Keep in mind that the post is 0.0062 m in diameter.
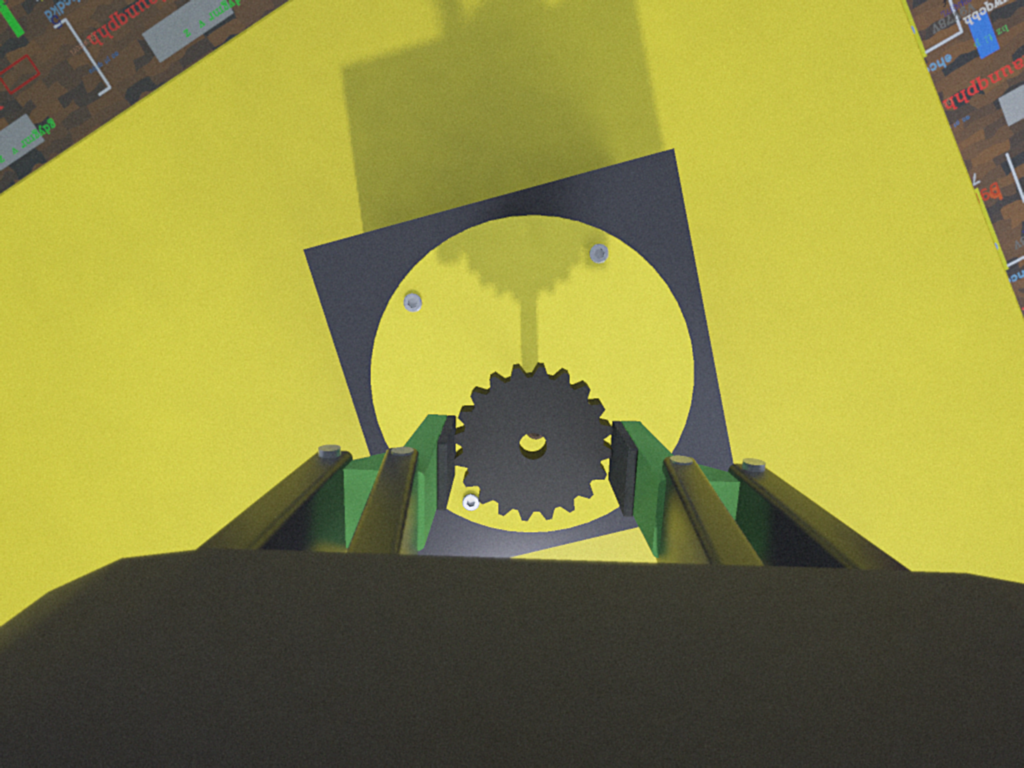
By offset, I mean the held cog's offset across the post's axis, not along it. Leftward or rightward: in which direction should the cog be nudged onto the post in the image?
Rightward
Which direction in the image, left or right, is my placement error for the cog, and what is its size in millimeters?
Left, 1.3 mm
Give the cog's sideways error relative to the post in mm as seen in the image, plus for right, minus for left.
-1.3 mm
